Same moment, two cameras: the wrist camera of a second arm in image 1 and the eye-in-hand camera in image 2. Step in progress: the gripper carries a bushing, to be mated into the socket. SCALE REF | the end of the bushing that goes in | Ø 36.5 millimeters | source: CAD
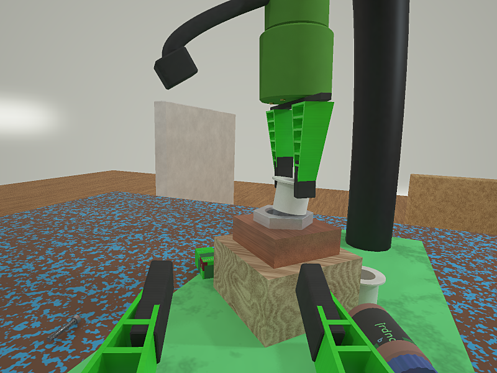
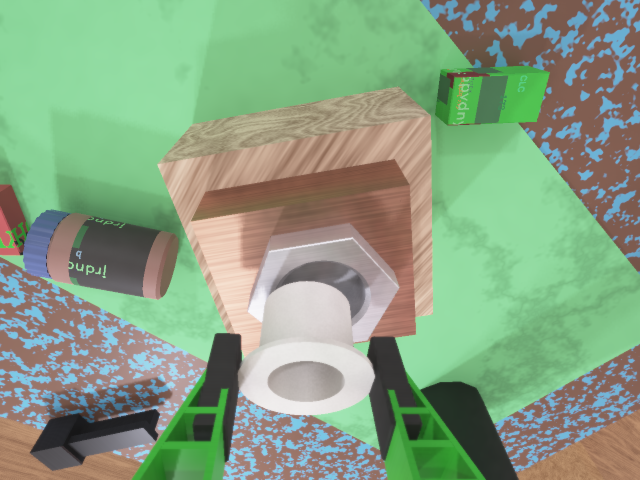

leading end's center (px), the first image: (289, 210)
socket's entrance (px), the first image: (283, 211)
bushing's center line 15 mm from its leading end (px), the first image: (291, 196)
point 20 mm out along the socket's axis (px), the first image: (284, 193)
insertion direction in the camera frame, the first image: [-0.03, 0.98, 0.17]
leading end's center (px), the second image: (307, 311)
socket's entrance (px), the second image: (322, 300)
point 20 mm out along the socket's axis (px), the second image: (325, 335)
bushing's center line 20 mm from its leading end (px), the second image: (306, 352)
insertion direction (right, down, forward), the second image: [-0.04, -0.53, 0.85]
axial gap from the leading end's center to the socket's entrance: 2.7 mm
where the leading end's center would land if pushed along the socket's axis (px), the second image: (307, 306)
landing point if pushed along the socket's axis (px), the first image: (289, 212)
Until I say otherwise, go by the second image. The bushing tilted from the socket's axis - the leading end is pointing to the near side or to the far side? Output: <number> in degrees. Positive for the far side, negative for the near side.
-8
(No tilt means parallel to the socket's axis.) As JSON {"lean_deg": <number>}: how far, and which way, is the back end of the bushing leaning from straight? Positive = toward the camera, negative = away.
{"lean_deg": -8}
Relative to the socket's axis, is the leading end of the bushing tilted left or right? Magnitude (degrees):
right, 2°
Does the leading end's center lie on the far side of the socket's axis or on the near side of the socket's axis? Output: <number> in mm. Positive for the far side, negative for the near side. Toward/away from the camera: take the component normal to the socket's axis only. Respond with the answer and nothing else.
3.3
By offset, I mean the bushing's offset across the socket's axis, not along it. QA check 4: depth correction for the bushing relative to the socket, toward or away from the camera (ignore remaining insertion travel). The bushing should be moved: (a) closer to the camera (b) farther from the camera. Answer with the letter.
a
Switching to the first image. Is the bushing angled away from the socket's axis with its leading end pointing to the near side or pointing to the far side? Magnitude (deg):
near side, 2°
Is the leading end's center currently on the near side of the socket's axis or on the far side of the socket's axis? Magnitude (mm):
near side, 4.4 mm
